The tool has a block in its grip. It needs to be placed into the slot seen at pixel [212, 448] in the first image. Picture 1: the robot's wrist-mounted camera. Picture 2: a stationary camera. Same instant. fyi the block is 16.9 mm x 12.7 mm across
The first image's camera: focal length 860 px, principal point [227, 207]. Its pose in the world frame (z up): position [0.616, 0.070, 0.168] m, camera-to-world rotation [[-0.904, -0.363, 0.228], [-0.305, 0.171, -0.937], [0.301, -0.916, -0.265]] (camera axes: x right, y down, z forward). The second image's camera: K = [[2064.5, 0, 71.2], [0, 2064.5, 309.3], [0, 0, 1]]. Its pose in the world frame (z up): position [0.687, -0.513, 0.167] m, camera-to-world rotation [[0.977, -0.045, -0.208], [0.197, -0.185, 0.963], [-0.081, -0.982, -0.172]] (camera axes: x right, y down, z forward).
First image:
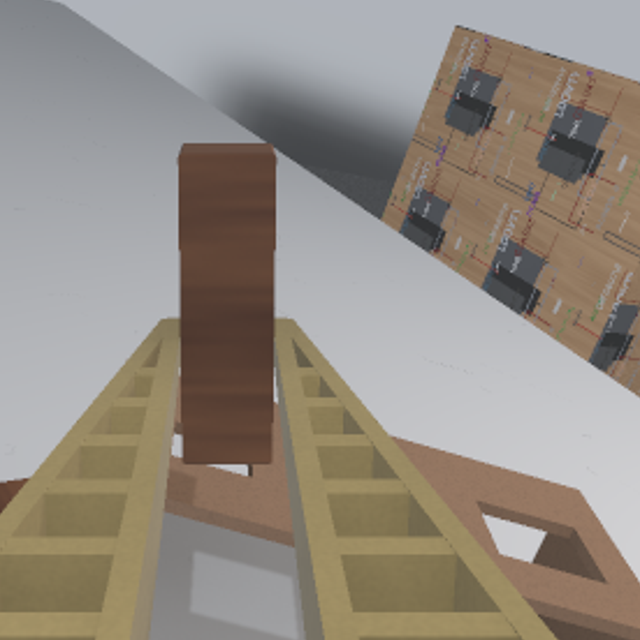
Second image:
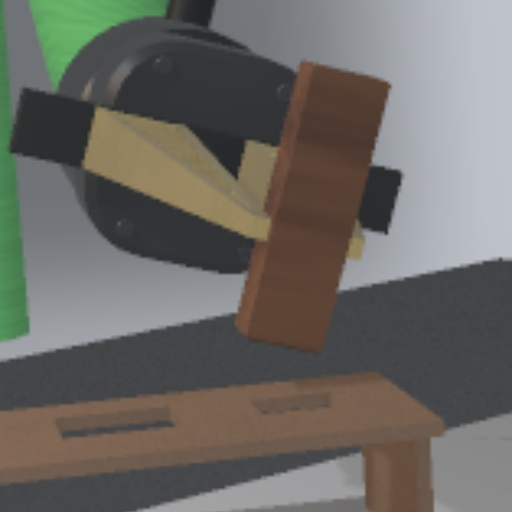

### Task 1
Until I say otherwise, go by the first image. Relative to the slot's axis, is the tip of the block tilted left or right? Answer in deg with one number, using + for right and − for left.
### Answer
18
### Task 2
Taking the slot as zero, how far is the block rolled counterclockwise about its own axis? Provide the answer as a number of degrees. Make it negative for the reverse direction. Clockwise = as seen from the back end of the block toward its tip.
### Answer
0
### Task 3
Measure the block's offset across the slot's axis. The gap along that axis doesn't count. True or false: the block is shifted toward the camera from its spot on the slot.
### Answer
True
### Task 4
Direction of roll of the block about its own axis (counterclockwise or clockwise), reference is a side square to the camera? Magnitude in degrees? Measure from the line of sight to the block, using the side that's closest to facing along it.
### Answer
0°
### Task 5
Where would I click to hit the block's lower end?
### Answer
[227, 448]
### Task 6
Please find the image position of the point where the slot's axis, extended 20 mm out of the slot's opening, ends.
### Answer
[241, 368]
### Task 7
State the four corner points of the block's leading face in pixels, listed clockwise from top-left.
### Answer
[187, 433], [266, 433], [269, 464], [184, 464]
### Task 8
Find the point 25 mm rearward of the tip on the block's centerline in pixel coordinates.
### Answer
[227, 327]
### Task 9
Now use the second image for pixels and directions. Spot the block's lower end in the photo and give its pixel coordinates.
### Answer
[276, 340]
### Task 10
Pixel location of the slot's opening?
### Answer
[297, 402]
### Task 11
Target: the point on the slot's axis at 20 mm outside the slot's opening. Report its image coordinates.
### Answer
[291, 308]
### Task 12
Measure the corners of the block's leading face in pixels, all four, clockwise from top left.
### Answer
[236, 327], [305, 341], [318, 354], [247, 339]
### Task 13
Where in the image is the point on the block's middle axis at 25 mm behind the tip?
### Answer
[305, 228]
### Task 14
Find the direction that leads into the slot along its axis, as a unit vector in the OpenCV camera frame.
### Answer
[0.08, 0.98, 0.17]
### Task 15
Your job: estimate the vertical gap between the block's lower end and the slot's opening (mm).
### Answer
10.4
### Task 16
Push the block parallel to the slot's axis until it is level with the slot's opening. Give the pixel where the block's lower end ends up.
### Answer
[280, 387]
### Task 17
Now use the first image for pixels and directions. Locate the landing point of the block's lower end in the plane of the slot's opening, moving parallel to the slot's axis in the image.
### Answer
[211, 492]
